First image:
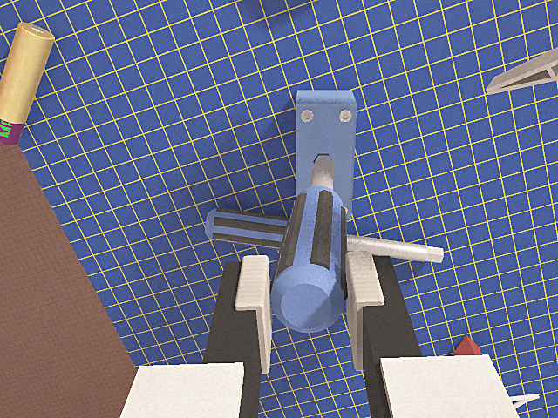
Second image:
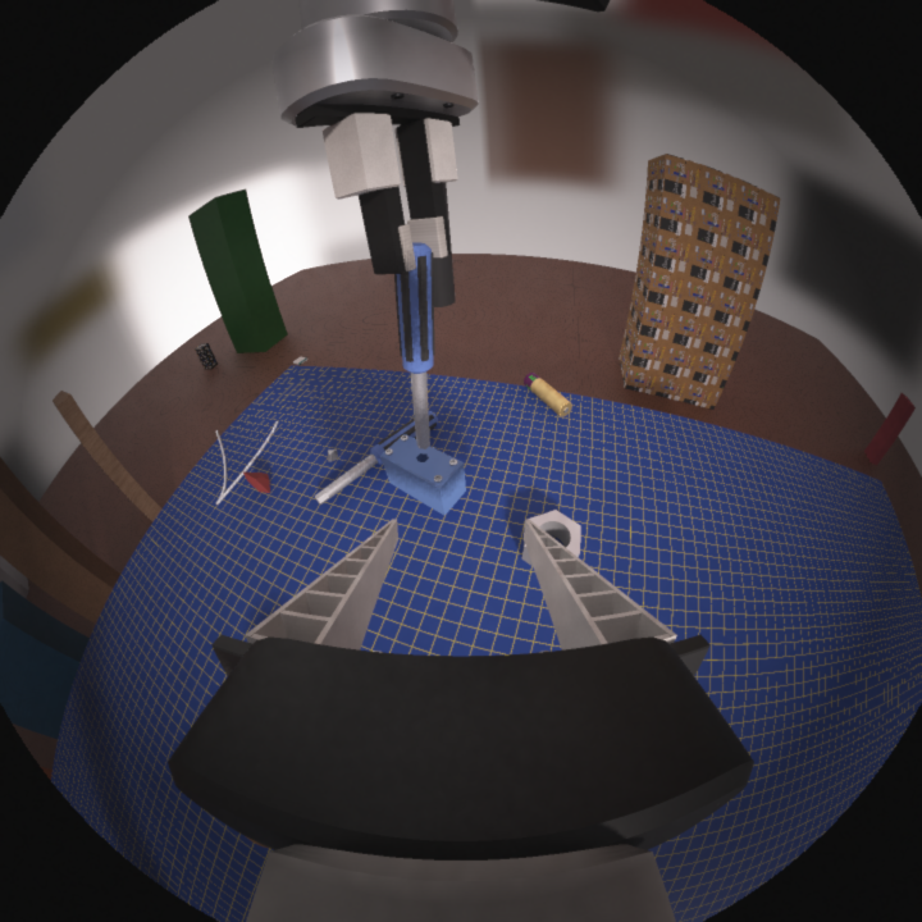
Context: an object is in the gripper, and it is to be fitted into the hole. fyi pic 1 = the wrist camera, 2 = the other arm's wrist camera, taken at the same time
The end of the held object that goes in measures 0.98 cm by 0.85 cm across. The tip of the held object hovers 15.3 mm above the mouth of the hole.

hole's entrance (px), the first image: (323, 161)
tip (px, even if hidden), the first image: (324, 163)
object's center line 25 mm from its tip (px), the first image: (322, 177)
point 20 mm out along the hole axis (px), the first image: (324, 174)
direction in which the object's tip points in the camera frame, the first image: [0.11, -0.32, 0.94]
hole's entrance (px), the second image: (422, 457)
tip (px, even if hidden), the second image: (423, 445)
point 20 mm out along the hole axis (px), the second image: (418, 439)
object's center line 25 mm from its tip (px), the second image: (421, 419)
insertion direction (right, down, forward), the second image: [0.06, 0.67, 0.74]
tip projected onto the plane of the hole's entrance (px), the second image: (426, 459)
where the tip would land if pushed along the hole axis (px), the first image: (323, 154)
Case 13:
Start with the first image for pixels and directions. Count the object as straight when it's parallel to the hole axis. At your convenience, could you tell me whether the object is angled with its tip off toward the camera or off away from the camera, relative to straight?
Away
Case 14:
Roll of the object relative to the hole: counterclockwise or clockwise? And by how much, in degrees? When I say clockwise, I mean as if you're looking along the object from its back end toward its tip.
3° counterclockwise
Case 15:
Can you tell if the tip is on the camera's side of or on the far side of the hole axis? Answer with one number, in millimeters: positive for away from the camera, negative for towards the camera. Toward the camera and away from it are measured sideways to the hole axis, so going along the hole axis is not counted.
-4.0
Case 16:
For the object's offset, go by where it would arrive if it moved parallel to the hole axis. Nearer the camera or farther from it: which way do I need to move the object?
Farther from it.
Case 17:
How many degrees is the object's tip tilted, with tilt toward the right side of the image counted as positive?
3°
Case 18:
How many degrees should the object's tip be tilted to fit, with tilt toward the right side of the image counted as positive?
-3°
